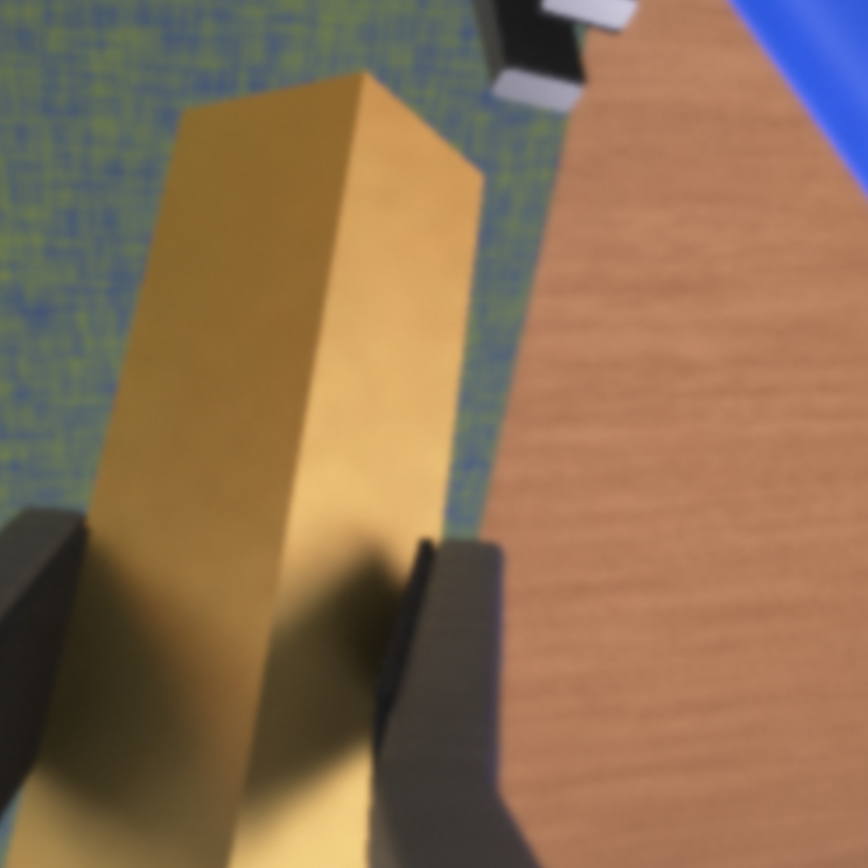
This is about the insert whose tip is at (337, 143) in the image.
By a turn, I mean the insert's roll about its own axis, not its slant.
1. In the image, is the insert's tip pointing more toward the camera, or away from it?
Away

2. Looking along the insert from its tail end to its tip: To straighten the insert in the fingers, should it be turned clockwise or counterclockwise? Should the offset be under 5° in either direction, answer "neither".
Clockwise
